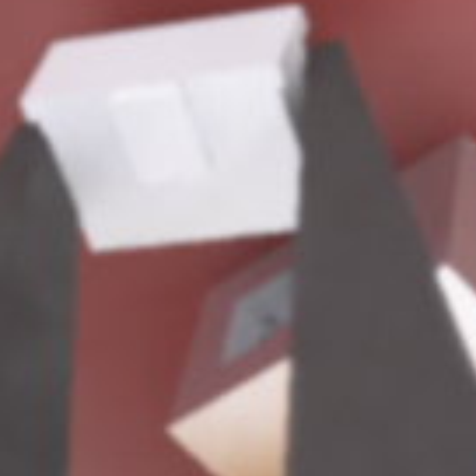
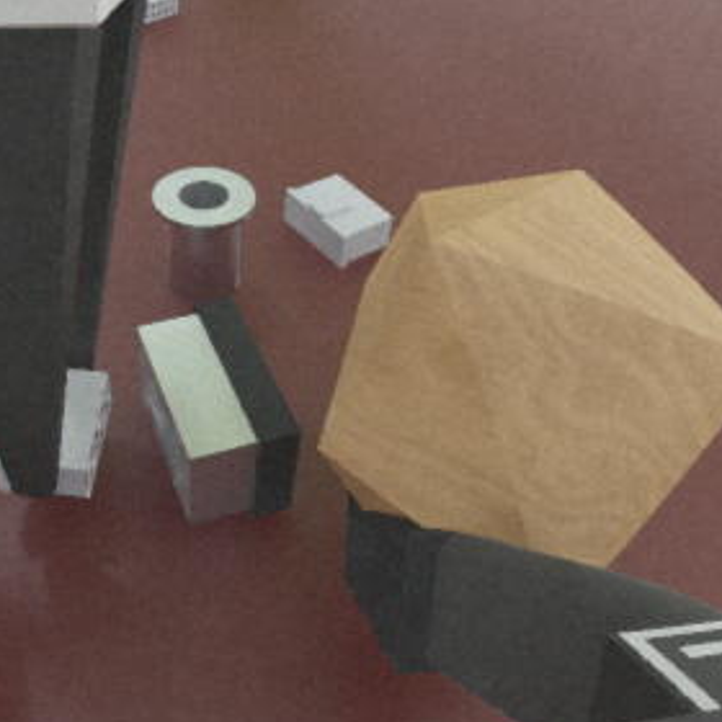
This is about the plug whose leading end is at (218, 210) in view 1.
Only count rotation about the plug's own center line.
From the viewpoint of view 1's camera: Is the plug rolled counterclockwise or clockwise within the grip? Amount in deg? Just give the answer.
clockwise, 13°
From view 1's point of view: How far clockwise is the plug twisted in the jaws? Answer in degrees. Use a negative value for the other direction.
13
